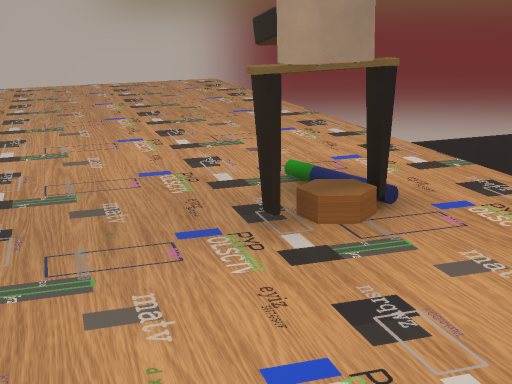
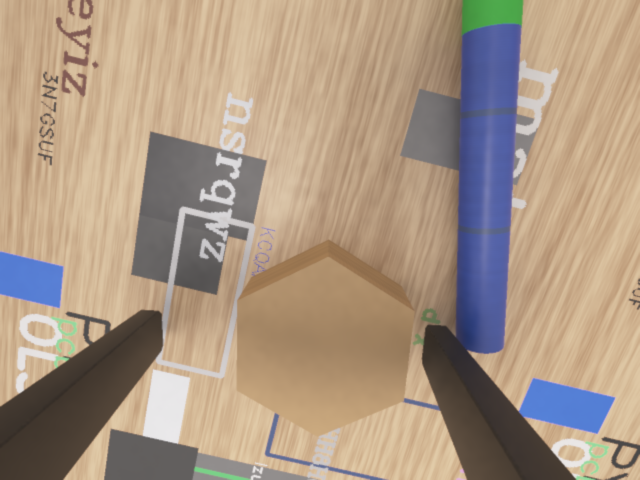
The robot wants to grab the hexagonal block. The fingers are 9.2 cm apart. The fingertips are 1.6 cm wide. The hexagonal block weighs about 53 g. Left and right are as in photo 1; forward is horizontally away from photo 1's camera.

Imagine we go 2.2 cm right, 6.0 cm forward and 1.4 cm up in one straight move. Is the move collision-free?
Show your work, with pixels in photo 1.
Path of the gripper's tip: (326, 204) to (344, 169)
Height above the table: 1.0 cm to 2.4 cm
After 0.9 cm, a finger hits the marker at (375, 186).
Answer: No
